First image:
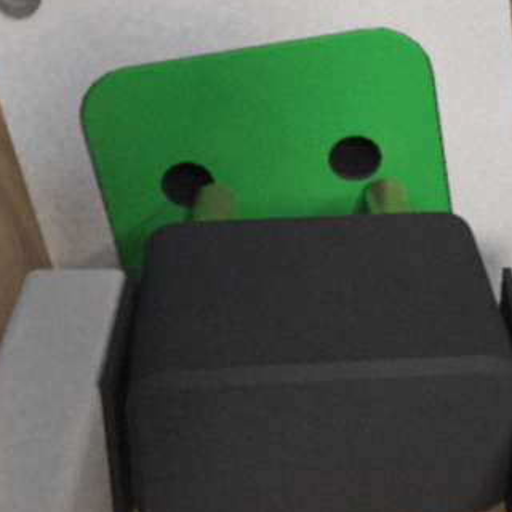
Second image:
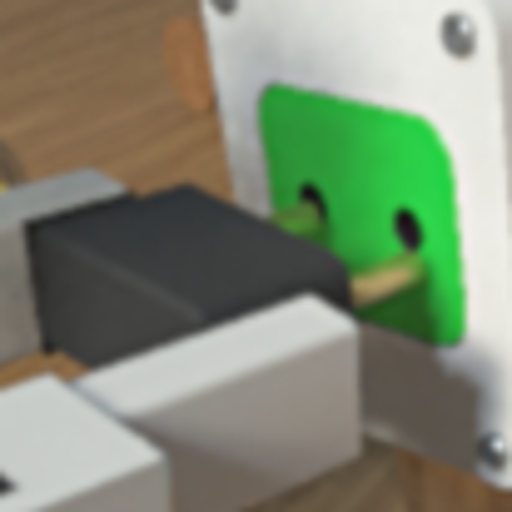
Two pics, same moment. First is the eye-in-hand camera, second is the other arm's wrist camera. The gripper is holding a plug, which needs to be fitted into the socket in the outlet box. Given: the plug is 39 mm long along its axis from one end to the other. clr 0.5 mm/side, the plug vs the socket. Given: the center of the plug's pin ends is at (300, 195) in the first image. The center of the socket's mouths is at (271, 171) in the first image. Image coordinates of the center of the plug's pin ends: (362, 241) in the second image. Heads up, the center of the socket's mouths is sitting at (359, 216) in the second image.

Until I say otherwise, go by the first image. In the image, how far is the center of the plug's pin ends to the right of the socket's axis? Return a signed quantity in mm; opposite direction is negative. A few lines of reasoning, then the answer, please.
Tip at (300, 195), socket at (271, 171)
Gap along the axis ≈ 2.3 mm
Pushed straight in, it lands at (299, 184)
Its miss has a component of 28.3 px right
Scale that way ≈ 8.9 px/mm
Offset = 28.3 / 8.9 = 3.2 mm
=> 3.2
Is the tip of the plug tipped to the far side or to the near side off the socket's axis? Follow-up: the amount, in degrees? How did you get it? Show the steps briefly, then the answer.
If it were straight, the plug would be seen about 33° from end-on
It's seen about 32° from end-on
Its back end leans 33 - 32 = 1° to the near side, so its tip points to the far side
=> 1° to the far side
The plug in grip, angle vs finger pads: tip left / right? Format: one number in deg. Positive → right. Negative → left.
-4
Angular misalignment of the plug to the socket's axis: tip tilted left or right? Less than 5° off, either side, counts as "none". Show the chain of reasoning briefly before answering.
Tip at (300, 195)
30 mm back along its center line: (319, 379)
If it were straight, that would be at (305, 382)
The difference has a component of 14.0 px right
At about 11.47 px/mm, that's 14.0 / 11.47 = 1.2 mm
Its back end leans asin(1.2 / 30) = 2° that way, so its tip points left
=> none
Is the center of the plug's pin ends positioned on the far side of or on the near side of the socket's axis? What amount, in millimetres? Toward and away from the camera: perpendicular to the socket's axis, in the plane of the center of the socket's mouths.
1.7 mm to the far side
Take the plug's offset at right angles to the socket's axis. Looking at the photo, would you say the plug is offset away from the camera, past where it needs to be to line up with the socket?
Yes
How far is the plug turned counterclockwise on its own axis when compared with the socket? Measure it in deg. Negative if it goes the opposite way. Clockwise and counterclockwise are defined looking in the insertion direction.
-9
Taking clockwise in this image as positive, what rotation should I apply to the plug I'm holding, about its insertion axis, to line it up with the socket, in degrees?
-9°
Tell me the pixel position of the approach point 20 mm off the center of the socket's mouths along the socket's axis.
(270, 281)
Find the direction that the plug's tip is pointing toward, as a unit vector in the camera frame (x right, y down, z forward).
[-0.07, -0.42, 0.91]
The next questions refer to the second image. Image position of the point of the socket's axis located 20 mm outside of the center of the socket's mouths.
(237, 257)
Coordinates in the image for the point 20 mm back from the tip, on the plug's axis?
(244, 285)
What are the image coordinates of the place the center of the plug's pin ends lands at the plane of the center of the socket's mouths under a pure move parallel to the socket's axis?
(375, 236)
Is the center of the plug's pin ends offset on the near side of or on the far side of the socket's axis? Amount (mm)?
1.8 mm to the near side
